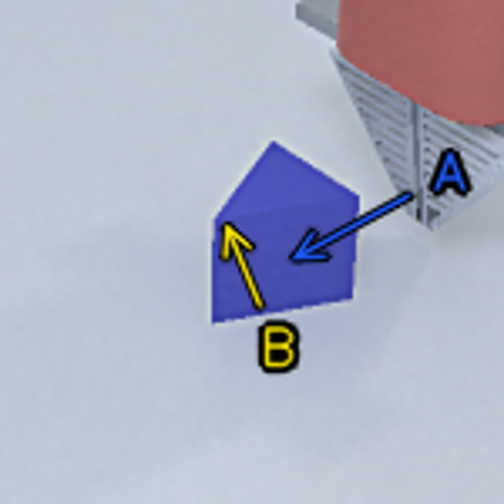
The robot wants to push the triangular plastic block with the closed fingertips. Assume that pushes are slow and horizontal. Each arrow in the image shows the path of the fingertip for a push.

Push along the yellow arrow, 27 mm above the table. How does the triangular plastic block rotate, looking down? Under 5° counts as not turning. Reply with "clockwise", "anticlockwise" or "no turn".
clockwise
